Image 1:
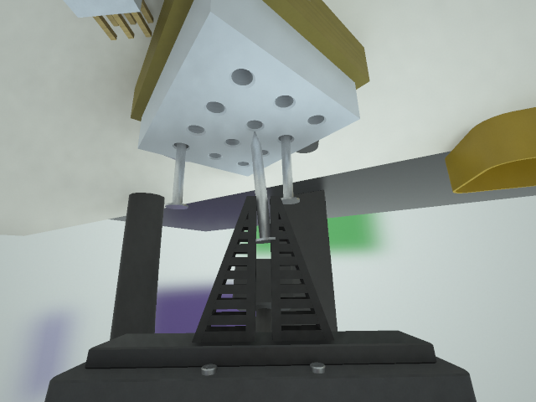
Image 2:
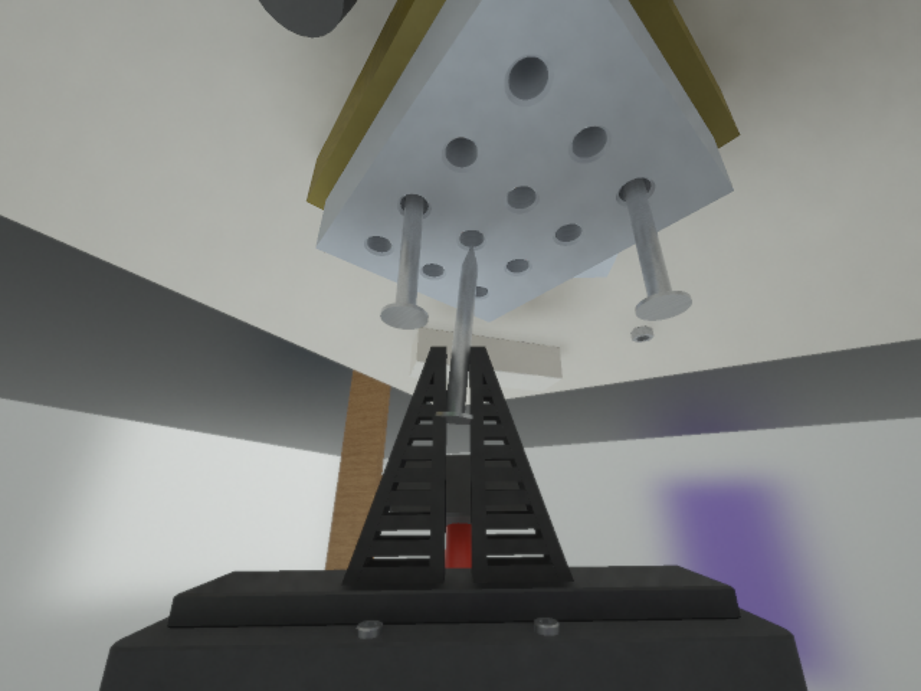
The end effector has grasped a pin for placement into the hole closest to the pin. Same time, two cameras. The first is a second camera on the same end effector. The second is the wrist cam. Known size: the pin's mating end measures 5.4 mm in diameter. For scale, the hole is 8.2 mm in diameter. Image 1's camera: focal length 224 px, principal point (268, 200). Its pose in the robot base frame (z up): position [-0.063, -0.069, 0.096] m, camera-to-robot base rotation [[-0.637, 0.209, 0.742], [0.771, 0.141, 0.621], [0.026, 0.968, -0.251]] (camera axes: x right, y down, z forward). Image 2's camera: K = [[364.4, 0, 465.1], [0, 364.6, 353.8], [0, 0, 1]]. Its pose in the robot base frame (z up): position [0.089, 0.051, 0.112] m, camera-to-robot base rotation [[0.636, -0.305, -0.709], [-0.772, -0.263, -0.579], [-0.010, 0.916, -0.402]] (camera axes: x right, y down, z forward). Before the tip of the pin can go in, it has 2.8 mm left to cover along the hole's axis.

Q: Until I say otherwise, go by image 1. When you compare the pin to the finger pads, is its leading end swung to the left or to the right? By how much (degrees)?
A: Left, 6°
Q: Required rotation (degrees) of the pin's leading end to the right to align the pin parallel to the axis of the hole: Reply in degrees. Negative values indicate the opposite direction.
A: +5
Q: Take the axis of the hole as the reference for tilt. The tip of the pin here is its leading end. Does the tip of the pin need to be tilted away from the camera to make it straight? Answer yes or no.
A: no
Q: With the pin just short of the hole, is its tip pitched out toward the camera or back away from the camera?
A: Back away from the camera
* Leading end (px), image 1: (254, 131)
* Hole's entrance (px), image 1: (254, 126)
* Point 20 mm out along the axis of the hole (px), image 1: (255, 162)
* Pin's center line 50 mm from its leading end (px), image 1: (264, 228)
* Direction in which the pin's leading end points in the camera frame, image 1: [-0.11, -0.95, 0.30]
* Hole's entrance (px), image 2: (471, 241)
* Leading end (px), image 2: (471, 246)
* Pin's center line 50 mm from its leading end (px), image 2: (456, 398)
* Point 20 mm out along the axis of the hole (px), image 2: (471, 293)
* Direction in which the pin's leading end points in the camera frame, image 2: [0.09, -0.93, 0.36]
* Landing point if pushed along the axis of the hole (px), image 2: (471, 239)
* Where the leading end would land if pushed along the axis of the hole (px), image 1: (254, 126)
